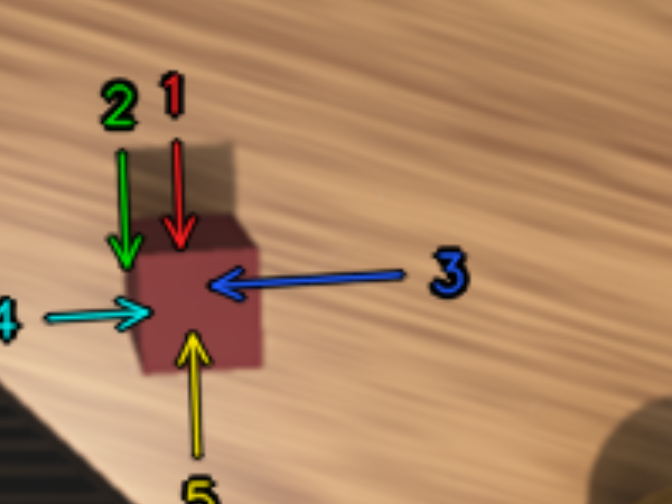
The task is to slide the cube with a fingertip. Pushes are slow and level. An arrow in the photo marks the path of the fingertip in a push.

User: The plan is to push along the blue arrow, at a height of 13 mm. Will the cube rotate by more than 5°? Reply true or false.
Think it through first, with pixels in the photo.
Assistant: The push goes from (400, 274) to (213, 285).
In the photo, it goes mostly left.
The center of mass is at (189, 290).
The push's line passes through the center of mass.
Pushing left, through the center of mass, slides it with almost no turn.
Answer: false
